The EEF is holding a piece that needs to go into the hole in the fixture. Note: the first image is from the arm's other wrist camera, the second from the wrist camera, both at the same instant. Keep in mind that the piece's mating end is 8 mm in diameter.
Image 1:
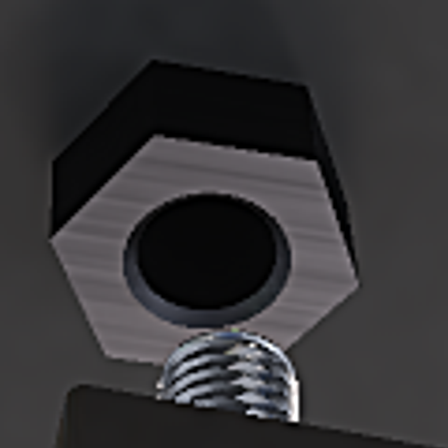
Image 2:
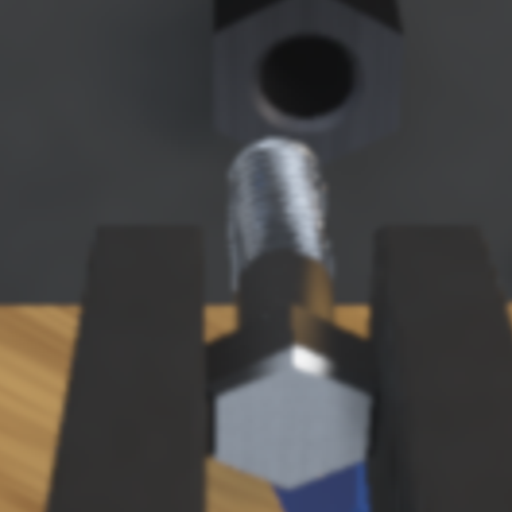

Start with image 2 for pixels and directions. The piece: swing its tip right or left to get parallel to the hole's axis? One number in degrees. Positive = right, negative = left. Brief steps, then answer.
Tip at (275, 175)
30 mm back along its center line: (291, 423)
If it were straight, that would be at (285, 407)
The difference has a component of 4.8 px right
At about 13.94 px/mm, that's 4.8 / 13.94 = 0.3 mm
Its back end leans asin(0.3 / 30) = 1° that way, so its tip points left
Answer: 1
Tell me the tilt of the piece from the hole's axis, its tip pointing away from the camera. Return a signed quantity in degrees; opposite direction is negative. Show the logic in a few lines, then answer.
If it were straight, the piece would be seen about 33° from end-on
It's seen about 37° from end-on
Its back end leans 37 - 33 = 4° away from the camera, so its tip points toward the camera
Answer: -4
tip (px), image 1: (228, 379)
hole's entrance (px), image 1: (207, 263)
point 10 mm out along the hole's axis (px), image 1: (213, 362)
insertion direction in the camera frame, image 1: [-0.05, -0.70, 0.71]
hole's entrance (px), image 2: (307, 83)
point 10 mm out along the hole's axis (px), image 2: (312, 140)
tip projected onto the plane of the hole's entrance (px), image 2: (271, 83)
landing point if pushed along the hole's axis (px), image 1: (217, 220)
